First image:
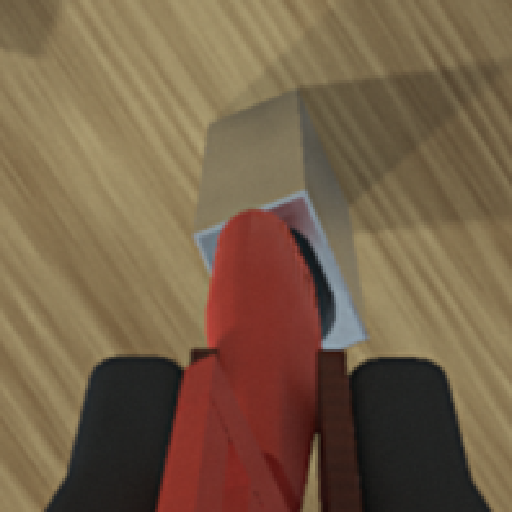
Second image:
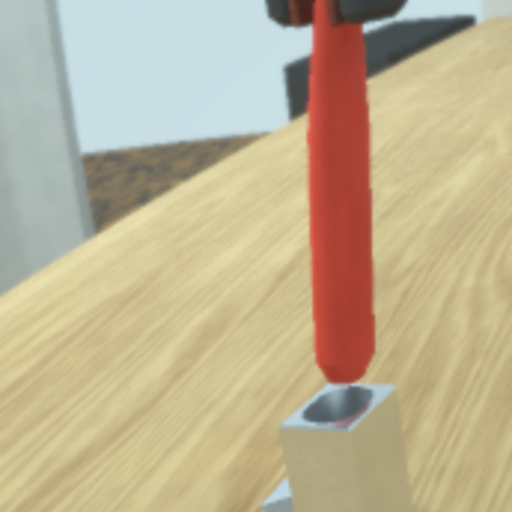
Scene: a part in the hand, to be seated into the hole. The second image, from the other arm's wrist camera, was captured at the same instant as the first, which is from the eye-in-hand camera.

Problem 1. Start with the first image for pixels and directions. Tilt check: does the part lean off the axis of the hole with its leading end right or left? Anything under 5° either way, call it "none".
none
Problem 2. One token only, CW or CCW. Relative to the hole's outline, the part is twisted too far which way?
CCW
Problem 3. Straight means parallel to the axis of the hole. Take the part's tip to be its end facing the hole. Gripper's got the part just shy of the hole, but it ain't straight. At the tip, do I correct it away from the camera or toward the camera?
Toward
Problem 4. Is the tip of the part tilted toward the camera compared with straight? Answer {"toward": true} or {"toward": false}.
{"toward": false}
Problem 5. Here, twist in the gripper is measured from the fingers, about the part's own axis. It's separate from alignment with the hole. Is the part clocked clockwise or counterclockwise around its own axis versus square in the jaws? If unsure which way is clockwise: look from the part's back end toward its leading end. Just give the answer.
counterclockwise
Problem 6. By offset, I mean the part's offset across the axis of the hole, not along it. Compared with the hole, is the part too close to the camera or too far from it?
Too close
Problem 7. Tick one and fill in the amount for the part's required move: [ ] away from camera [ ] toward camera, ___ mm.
Away from camera, 3.8 mm
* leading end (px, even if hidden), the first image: (266, 262)
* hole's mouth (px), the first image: (281, 288)
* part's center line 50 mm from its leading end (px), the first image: (265, 374)
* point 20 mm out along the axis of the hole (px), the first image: (282, 354)
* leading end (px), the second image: (346, 378)
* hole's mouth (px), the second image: (338, 404)
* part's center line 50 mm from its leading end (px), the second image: (338, 73)
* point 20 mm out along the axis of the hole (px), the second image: (320, 288)
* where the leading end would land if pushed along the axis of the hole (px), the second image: (349, 394)
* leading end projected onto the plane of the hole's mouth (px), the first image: (266, 254)
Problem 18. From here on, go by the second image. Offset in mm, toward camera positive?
-3.6 mm
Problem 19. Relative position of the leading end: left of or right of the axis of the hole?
right
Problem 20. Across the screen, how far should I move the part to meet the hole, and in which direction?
2.1 mm to the left
